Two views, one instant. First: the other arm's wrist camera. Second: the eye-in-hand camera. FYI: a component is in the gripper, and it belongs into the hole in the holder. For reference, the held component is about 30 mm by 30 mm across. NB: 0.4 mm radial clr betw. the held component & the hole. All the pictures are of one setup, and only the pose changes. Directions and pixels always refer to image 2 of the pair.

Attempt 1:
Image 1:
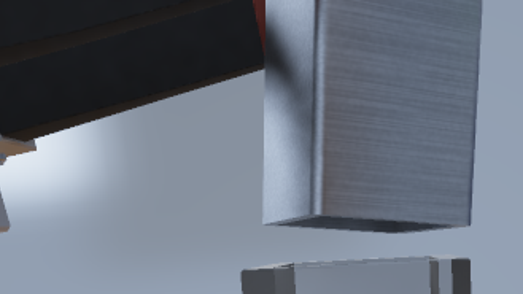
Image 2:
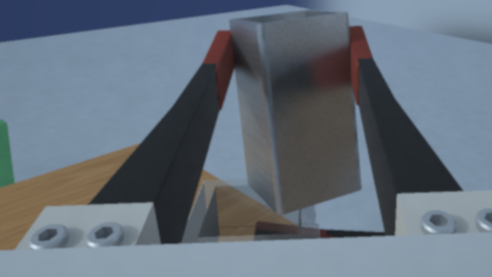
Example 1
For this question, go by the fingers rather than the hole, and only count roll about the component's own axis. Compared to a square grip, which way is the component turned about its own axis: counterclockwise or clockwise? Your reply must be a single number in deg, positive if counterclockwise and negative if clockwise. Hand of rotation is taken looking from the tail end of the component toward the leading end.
+25.5
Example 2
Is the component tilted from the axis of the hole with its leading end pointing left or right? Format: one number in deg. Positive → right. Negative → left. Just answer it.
+2.9
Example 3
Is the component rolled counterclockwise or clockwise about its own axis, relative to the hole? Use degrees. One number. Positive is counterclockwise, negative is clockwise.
+25.7
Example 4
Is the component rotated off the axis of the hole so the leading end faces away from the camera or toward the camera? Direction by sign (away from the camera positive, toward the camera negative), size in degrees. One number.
-5.0
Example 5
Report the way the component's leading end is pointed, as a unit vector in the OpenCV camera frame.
[0.09, 0.98, 0.15]
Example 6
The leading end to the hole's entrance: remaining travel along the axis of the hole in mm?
6.8 mm

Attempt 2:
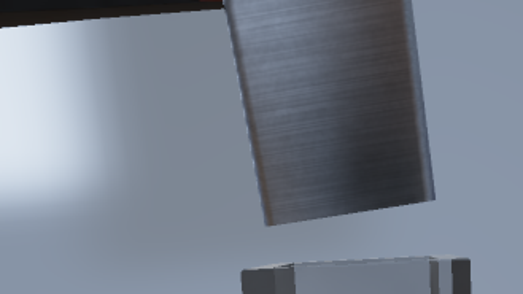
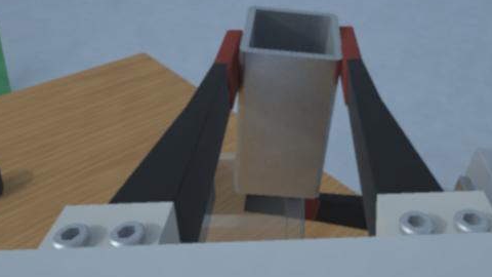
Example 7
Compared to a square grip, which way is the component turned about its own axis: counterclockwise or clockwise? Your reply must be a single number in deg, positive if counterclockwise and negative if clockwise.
-0.6
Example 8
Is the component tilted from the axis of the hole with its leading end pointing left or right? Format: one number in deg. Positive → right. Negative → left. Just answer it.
-4.5
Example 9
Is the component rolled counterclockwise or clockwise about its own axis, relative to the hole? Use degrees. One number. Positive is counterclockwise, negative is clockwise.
0.0
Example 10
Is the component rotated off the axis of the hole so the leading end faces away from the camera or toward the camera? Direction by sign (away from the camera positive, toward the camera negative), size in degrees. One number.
+6.0
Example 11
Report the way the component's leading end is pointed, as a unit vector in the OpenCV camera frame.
[-0.12, 0.85, 0.51]
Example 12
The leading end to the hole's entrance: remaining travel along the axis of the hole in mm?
9.9 mm
